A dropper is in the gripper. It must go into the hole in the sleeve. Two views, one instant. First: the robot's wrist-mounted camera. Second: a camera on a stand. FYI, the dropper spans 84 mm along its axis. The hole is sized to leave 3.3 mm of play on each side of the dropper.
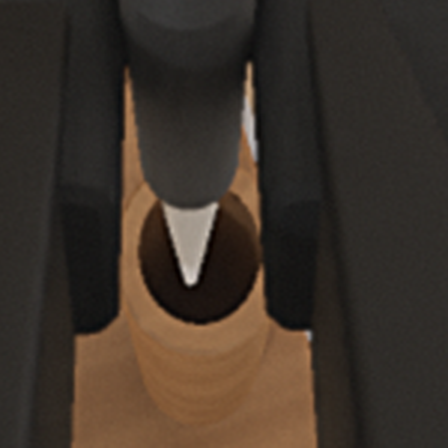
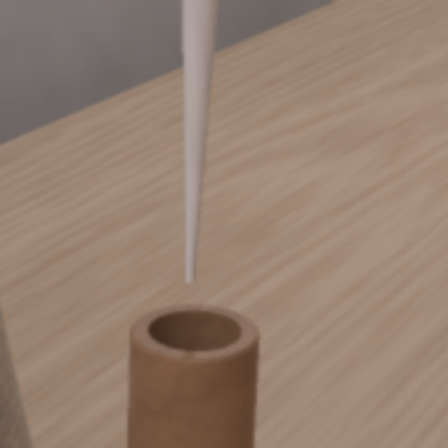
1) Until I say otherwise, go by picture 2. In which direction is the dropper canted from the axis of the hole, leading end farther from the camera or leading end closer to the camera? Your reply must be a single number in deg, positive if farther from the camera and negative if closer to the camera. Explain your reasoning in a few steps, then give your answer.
If it were straight, the dropper would be seen about 66° from end-on
It's seen about 66° from end-on
Its tail end leans 66 - 66 = 0°
=> 0
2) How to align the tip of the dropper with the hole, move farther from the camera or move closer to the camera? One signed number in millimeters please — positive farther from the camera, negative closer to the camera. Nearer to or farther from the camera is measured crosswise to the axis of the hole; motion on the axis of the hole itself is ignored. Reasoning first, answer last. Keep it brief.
Leading end at (190, 281), hole at (195, 330)
Gap along the axis ≈ 5.2 mm
Pushed straight in, it lands at (189, 319)
Its miss has a component of 10.3 px farther from the camera
Scale that way ≈ 3.5 px/mm
Offset = 10.3 / 3.5 = 2.9 mm
=> -2.9
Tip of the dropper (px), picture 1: (190, 277)
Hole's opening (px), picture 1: (199, 250)
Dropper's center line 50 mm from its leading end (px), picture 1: (189, 139)
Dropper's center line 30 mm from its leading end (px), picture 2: (198, 48)
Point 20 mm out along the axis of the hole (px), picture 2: (200, 178)
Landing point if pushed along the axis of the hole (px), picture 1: (190, 287)
